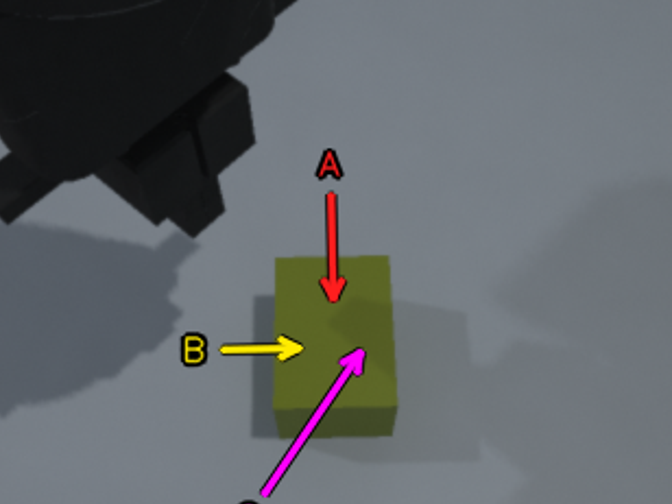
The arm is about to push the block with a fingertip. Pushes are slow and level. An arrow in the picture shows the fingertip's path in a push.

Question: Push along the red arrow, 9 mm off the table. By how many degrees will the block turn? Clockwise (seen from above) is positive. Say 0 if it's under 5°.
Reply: 0
